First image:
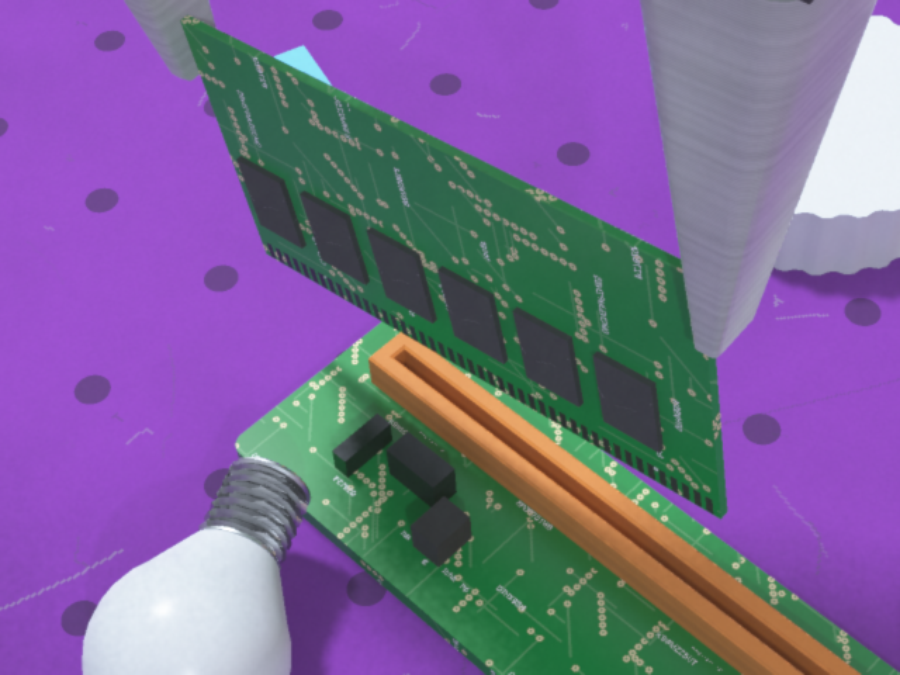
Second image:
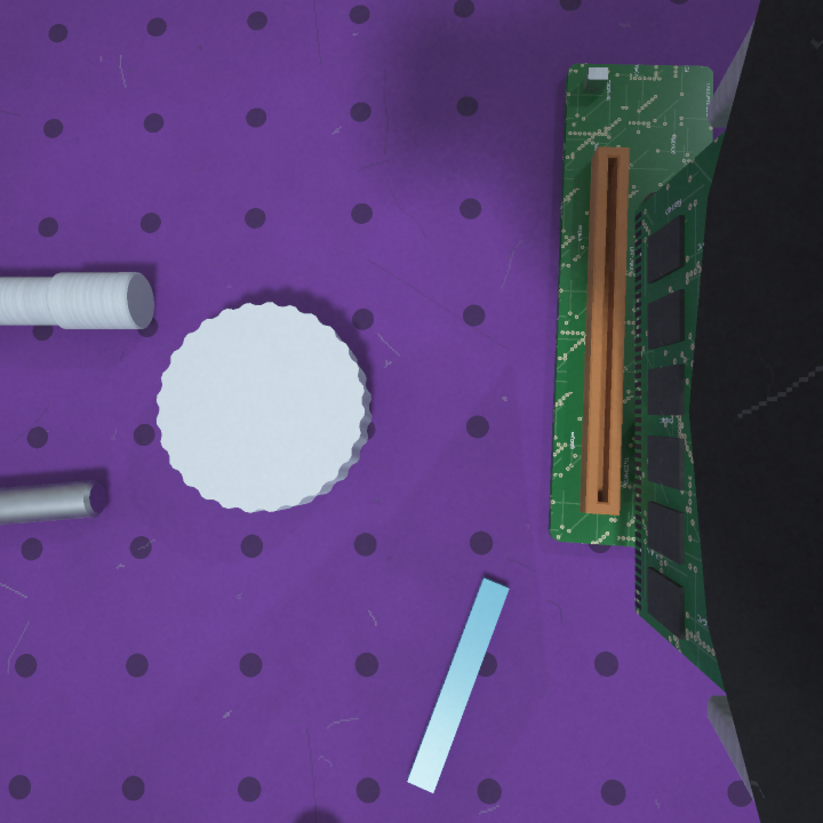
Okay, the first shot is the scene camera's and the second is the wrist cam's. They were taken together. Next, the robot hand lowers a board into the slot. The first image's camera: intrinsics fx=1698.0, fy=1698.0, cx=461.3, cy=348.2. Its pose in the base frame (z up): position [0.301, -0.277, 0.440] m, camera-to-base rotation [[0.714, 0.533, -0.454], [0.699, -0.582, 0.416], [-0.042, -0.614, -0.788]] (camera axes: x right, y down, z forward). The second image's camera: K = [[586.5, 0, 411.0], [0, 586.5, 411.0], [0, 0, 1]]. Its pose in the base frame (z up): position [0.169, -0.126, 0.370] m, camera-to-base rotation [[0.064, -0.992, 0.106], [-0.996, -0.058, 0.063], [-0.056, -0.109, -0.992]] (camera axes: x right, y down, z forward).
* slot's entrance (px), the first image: (608, 512)
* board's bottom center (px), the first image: (476, 372)
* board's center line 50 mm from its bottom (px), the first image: (417, 134)
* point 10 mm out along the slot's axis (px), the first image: (610, 476)
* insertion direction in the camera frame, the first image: [0.04, 0.61, 0.79]
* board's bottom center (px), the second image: (638, 411)
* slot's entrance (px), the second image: (608, 324)
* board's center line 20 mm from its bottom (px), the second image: (677, 411)
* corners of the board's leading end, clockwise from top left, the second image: (634, 221), (641, 221), (641, 601), (634, 601)
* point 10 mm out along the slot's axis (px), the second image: (619, 313)
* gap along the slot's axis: 16.5 mm
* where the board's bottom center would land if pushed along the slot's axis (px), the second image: (617, 418)
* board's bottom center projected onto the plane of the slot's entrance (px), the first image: (480, 434)
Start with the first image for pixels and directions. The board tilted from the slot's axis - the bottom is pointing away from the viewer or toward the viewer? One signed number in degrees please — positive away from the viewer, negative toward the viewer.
-2
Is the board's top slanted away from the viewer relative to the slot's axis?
yes
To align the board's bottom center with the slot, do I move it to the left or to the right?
right
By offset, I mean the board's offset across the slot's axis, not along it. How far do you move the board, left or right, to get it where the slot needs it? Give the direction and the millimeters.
20.0 mm right
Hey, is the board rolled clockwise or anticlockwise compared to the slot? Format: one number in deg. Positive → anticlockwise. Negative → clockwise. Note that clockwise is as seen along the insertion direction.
4
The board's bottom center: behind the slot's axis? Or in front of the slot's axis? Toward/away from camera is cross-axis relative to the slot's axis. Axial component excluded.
behind
